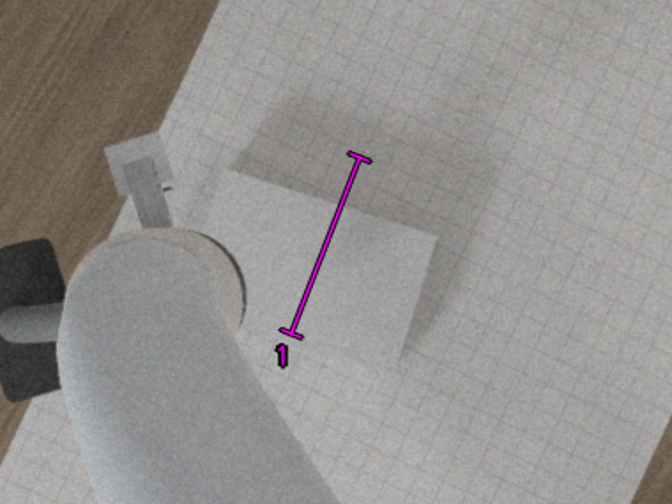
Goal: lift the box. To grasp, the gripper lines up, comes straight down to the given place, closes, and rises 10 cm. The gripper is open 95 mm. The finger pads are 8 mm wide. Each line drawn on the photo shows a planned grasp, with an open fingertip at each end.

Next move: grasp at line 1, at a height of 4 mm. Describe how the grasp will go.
A finger hits the box on the way in.
